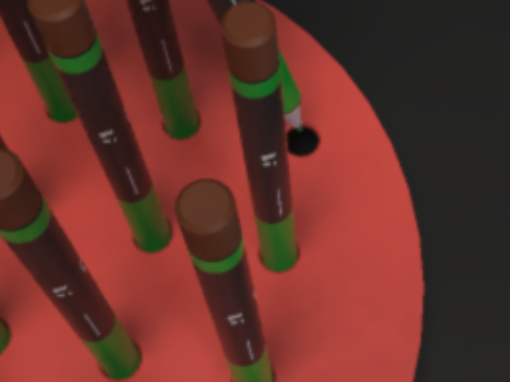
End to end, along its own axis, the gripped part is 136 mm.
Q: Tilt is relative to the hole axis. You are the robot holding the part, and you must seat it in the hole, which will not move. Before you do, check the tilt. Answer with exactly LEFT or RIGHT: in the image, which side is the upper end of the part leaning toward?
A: LEFT
